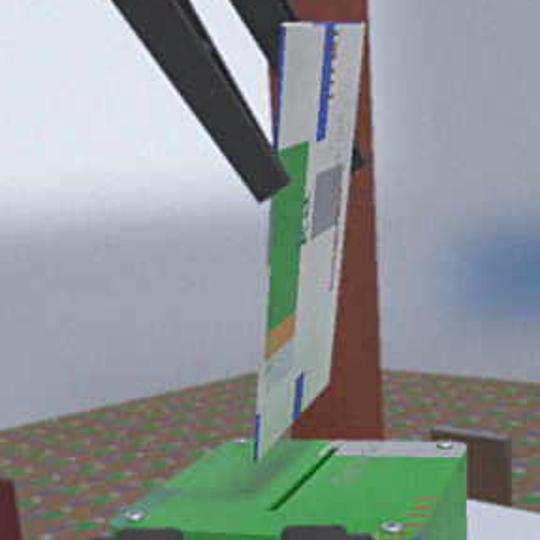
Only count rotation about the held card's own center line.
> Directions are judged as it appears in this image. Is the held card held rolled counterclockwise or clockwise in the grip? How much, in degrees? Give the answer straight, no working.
0°

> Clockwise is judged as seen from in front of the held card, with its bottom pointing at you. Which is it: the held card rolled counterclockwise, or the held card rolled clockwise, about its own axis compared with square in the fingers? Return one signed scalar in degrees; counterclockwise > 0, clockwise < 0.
0

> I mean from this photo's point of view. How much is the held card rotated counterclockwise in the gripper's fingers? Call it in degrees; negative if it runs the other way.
0
